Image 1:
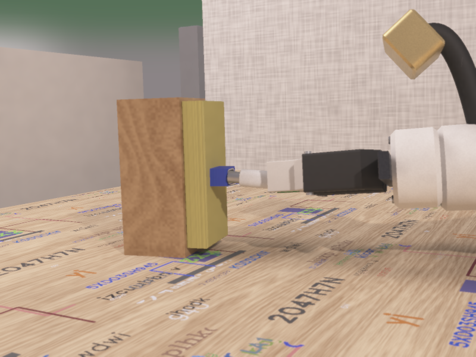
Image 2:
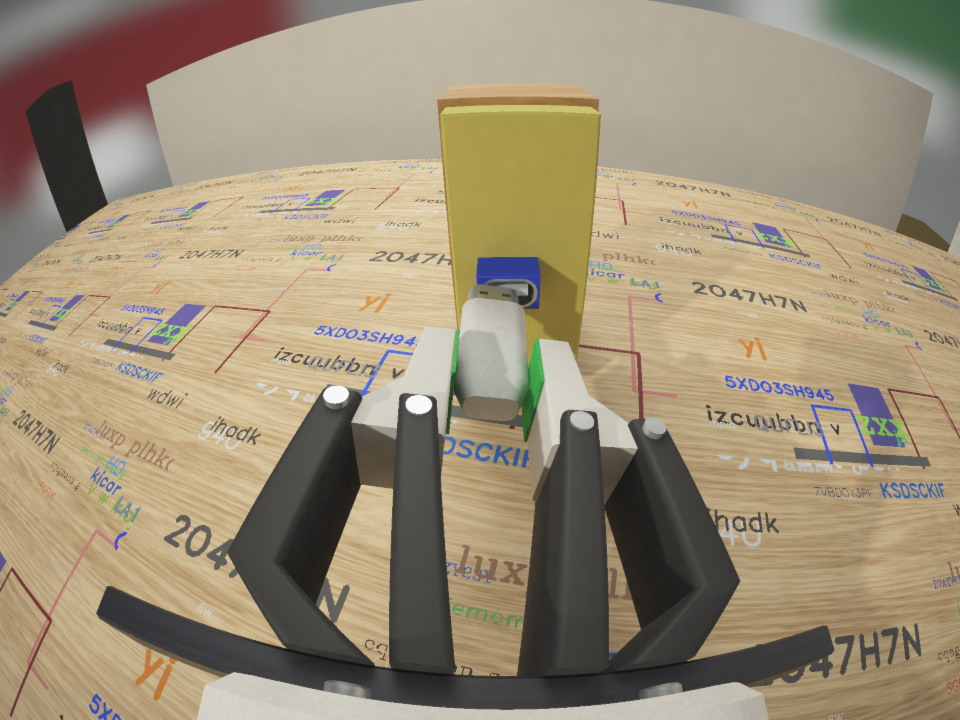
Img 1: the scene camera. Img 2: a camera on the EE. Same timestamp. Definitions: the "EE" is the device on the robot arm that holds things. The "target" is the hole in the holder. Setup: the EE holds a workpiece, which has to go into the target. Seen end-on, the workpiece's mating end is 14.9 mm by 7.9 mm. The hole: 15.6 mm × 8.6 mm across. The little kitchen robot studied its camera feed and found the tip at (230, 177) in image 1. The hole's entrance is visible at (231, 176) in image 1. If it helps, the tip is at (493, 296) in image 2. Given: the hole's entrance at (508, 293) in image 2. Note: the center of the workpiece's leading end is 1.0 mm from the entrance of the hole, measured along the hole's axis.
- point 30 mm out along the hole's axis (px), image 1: (273, 176)
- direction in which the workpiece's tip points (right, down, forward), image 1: [-0.95, -0.08, 0.29]
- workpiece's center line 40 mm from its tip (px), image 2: (490, 400)
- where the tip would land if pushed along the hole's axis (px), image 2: (493, 294)
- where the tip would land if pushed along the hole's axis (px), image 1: (229, 177)

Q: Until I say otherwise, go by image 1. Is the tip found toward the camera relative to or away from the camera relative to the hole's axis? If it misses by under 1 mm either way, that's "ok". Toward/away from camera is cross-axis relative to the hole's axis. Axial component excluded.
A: toward

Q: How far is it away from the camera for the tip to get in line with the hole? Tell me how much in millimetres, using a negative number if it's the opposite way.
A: 4.5

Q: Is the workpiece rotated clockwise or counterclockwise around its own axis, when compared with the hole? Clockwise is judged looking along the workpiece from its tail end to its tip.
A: clockwise

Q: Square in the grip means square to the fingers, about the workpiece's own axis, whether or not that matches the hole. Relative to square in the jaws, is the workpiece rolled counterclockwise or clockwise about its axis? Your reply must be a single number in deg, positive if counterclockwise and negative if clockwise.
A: 0

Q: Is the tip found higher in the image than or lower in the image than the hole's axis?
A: lower

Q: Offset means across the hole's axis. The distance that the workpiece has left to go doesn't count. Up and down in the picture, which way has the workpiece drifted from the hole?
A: Down

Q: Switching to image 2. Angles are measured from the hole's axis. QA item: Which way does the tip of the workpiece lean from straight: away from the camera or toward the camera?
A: The tip leans 4° toward the camera.

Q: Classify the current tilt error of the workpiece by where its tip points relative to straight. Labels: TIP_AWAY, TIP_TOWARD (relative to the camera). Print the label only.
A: TIP_TOWARD
